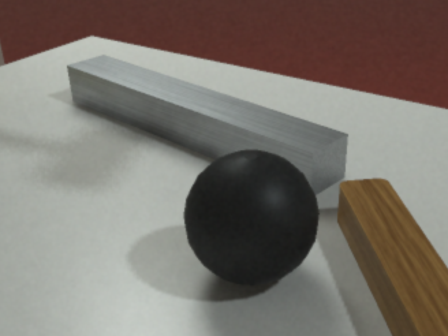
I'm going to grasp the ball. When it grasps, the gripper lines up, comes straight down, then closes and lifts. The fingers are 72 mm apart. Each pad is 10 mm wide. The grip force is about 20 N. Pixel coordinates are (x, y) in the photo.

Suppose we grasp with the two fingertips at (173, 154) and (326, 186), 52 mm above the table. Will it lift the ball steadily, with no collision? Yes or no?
No
